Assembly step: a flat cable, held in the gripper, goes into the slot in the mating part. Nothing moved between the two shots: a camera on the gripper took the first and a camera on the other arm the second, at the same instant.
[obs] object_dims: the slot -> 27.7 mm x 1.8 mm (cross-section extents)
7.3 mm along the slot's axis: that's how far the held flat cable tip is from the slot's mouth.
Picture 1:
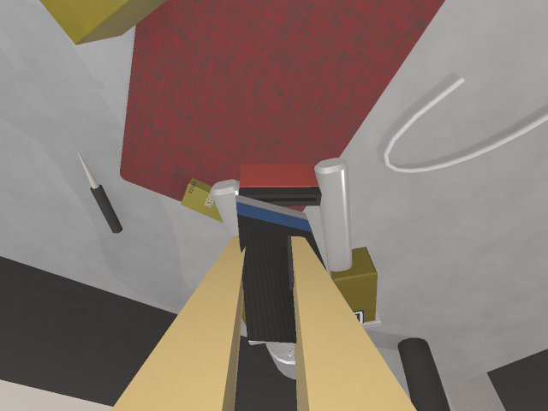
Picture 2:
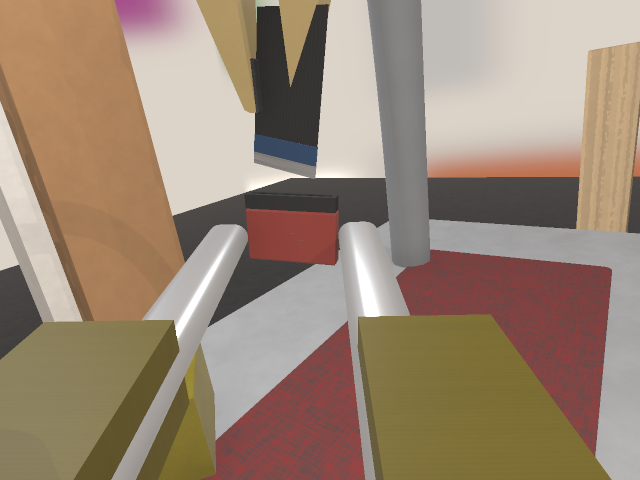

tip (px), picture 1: (272, 205)
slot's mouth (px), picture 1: (280, 200)
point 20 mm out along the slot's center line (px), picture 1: (284, 237)
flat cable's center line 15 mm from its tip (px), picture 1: (279, 235)
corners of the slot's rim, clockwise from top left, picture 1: (243, 198), (316, 198), (315, 201), (244, 202)
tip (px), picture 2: (283, 170)
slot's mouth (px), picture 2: (290, 194)
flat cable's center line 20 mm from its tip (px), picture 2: (285, 108)
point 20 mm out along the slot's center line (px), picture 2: (288, 132)
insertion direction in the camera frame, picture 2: [0.02, 0.94, 0.35]
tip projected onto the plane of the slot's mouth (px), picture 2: (284, 191)
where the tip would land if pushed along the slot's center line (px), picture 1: (271, 193)
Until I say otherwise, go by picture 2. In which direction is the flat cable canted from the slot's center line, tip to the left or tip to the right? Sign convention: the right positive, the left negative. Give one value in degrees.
-6
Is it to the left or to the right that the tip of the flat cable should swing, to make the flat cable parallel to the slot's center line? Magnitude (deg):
6° right
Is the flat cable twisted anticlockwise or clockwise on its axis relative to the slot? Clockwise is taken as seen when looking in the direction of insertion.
clockwise
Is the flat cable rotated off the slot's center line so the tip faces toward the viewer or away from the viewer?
away
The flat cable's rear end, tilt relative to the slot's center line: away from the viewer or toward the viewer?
toward
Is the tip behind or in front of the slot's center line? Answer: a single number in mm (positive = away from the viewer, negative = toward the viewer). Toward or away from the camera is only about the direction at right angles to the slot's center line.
4.3
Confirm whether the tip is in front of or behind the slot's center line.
behind
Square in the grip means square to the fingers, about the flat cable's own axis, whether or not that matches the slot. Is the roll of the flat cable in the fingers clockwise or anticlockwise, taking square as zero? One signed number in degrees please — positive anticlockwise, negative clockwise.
-23
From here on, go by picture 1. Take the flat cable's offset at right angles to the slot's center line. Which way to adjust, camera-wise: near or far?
Far.
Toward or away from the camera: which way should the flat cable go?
Away from the camera
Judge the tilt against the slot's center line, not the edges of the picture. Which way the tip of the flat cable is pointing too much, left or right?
It points too much to the left.
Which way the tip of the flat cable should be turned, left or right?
It should be turned to the right.
